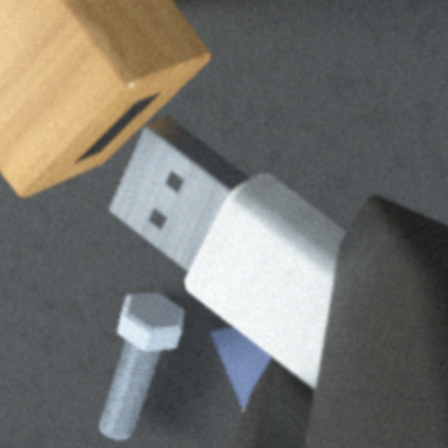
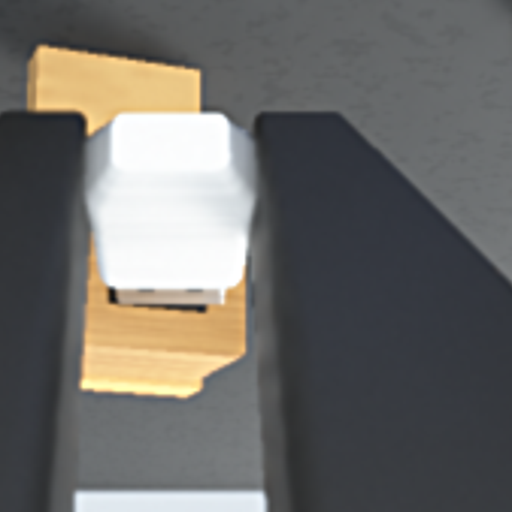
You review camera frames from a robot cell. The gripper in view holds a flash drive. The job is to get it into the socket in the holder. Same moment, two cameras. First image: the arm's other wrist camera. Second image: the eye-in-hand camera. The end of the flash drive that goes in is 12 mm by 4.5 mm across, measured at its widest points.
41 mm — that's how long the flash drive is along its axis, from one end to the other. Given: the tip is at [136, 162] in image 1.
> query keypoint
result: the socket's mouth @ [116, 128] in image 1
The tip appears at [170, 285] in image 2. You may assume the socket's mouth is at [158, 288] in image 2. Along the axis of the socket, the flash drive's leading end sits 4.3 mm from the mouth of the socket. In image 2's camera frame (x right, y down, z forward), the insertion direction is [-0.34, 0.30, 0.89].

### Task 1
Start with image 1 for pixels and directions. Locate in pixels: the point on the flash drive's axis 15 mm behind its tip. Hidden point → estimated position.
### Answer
[245, 245]
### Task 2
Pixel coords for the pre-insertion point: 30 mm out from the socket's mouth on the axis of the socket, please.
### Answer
[281, 350]
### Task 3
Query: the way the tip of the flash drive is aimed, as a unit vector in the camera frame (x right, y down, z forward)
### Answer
[-0.79, -0.61, 0.06]
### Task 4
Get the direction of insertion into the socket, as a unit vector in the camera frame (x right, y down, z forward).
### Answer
[-0.58, -0.80, -0.12]
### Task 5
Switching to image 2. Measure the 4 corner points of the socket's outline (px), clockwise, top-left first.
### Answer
[108, 263], [207, 273], [208, 313], [107, 304]
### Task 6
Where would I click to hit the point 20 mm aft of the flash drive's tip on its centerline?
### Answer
[170, 227]
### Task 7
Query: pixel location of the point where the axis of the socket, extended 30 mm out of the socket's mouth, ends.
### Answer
[260, 210]
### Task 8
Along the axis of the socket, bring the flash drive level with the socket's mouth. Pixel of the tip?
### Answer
[158, 294]
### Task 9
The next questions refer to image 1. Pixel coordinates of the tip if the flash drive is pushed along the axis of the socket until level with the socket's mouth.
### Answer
[112, 130]
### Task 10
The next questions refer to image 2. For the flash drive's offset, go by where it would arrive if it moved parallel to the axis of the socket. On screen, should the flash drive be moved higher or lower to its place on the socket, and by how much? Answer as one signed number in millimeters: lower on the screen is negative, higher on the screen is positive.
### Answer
+0.7 mm
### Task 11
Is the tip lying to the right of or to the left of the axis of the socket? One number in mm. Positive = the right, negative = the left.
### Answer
0.0
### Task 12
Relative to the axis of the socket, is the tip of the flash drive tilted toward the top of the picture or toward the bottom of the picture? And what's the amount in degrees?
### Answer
1 degree down
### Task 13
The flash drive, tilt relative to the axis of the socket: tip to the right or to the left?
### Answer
right
